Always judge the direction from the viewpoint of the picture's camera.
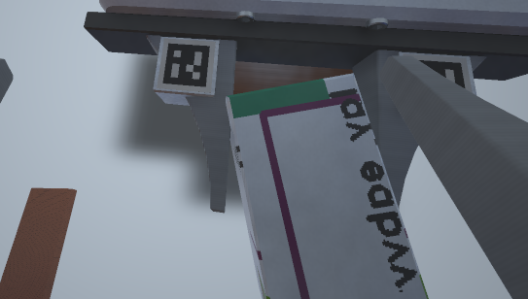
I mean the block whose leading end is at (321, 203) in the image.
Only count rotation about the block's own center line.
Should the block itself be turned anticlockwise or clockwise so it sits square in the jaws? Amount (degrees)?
15° clockwise
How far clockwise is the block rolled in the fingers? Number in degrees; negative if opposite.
-15
